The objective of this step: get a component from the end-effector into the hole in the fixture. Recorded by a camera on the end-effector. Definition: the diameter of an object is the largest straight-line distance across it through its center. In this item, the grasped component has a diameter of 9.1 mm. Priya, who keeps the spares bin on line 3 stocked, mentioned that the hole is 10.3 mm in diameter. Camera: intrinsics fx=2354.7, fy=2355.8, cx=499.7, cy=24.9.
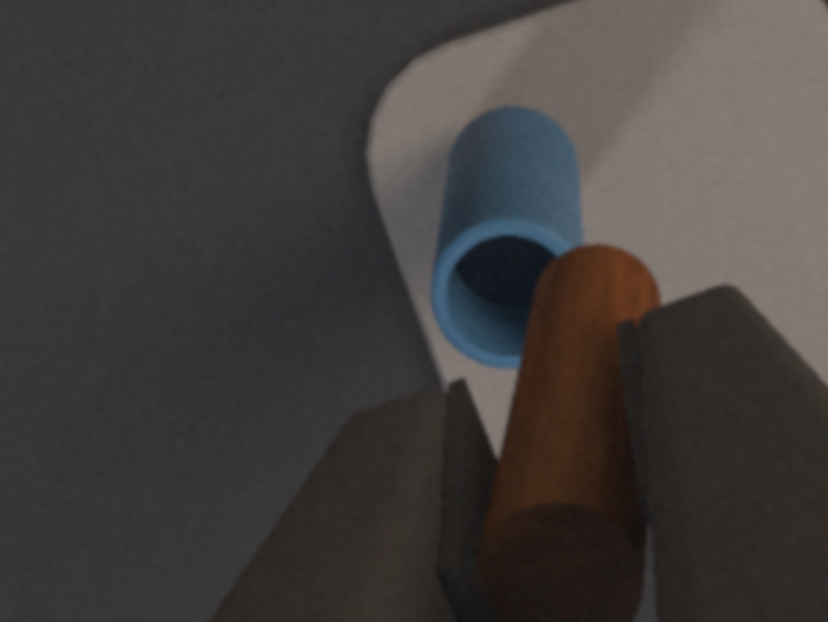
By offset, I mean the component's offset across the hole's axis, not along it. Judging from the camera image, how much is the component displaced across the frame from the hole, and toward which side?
6.7 mm toward the right
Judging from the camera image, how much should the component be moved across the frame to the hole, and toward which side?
6.7 mm toward the left
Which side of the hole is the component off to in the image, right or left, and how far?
Right, 6.7 mm
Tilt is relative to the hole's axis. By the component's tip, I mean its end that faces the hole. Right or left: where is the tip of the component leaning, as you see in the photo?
right
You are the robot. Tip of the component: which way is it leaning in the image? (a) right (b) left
a
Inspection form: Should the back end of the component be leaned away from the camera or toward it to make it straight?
The back end should be leaned 1.7° toward the camera.
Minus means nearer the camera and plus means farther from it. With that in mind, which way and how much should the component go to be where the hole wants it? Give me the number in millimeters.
+6.3 mm
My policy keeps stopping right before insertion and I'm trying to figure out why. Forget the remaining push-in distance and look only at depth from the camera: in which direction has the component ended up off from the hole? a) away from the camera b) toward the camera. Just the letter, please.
b
